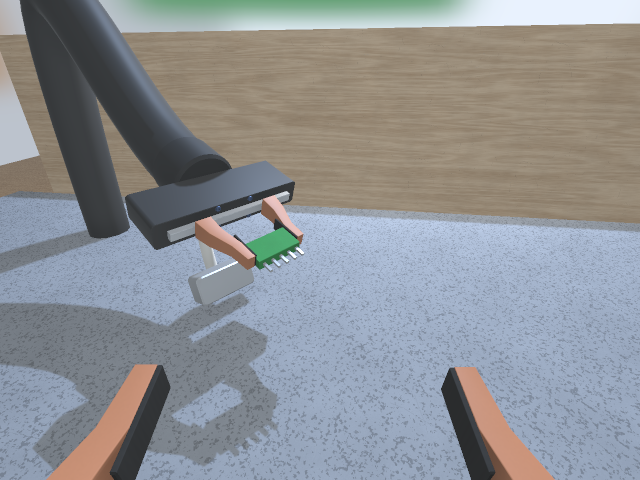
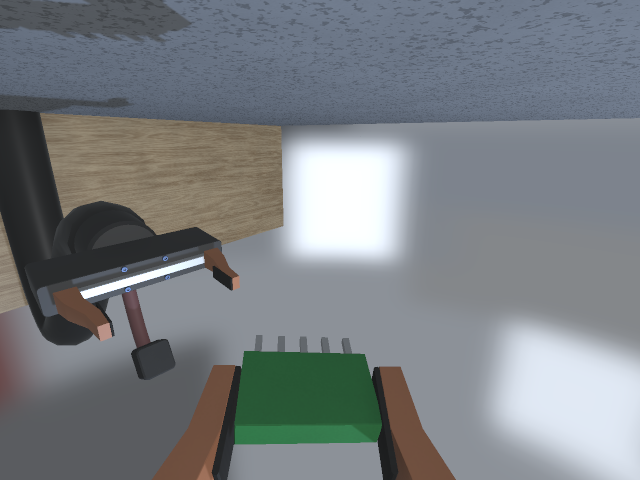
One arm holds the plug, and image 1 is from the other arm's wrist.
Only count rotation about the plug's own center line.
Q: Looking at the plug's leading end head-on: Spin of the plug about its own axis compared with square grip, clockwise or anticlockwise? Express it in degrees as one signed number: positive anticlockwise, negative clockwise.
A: +6.1
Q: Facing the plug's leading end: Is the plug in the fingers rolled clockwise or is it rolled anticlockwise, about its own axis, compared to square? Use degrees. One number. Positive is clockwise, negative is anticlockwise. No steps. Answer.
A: -6.1
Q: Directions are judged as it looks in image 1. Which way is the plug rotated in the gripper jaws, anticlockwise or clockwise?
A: anticlockwise
